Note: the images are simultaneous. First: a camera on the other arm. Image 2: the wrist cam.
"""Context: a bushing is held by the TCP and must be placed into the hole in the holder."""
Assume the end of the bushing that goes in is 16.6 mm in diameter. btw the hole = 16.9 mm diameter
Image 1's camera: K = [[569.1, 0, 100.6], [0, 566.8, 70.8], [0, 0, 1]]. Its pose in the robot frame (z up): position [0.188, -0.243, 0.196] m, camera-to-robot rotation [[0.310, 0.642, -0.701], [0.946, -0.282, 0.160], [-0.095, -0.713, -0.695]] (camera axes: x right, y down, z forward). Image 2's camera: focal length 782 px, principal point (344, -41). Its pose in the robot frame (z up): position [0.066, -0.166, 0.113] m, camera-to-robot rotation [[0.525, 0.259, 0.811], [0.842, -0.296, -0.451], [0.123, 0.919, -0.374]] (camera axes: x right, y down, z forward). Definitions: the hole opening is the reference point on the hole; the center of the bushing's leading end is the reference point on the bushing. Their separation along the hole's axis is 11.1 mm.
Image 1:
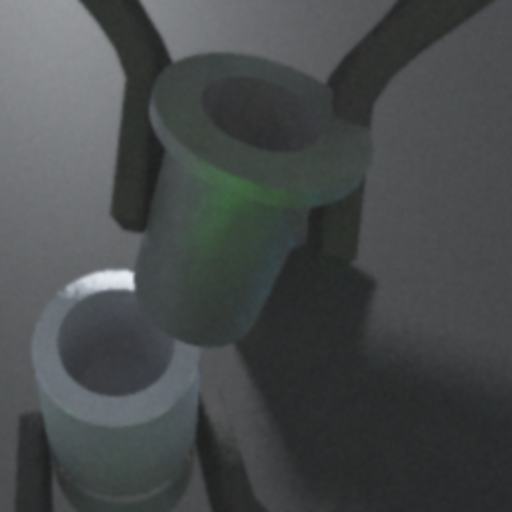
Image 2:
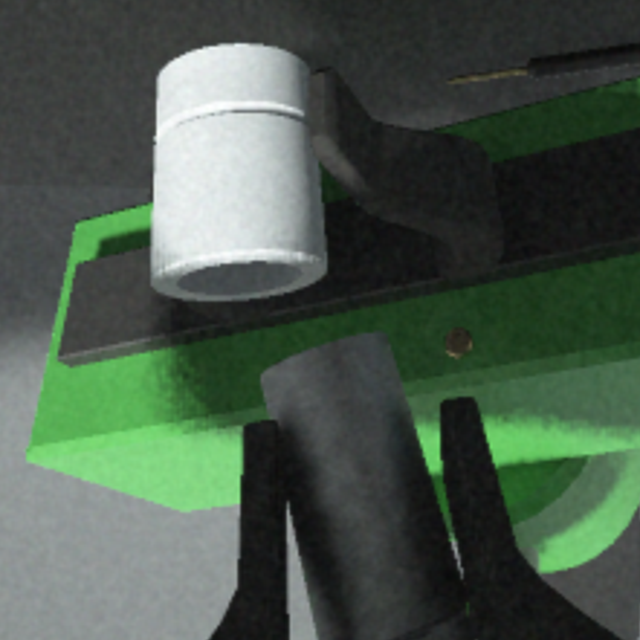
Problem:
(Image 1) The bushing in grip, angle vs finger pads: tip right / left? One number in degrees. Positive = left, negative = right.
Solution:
11
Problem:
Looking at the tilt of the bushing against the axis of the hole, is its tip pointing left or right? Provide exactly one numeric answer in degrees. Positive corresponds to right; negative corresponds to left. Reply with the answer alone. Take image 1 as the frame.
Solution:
-11
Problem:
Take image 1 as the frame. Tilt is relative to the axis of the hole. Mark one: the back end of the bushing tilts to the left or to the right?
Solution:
right
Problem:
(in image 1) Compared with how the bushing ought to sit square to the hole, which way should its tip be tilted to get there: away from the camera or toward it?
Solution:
Toward it
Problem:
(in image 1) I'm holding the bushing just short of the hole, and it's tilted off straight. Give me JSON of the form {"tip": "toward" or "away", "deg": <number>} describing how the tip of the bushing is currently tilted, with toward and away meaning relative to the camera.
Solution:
{"tip": "away", "deg": 2}
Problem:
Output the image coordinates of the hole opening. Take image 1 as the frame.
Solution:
(116, 337)
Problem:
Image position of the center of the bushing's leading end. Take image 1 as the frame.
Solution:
(195, 287)
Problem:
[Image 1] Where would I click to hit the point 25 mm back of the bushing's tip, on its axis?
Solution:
(248, 144)
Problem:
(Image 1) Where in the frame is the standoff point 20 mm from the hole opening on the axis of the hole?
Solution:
(109, 239)
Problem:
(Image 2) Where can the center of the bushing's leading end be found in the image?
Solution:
(324, 356)
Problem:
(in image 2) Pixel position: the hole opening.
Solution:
(240, 279)
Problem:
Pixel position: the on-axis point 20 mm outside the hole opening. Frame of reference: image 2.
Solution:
(244, 451)
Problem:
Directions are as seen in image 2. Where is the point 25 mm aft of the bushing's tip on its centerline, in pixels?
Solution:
(389, 602)
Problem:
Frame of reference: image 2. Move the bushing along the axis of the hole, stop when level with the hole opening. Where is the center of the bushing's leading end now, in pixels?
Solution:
(317, 265)
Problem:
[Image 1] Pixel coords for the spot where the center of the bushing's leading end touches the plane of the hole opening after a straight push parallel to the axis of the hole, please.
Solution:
(192, 338)
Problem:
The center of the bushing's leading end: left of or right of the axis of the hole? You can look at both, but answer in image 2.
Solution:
Right
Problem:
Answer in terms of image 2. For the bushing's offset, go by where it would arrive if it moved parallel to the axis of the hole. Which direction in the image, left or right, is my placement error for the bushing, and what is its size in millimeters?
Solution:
Right, 10.4 mm
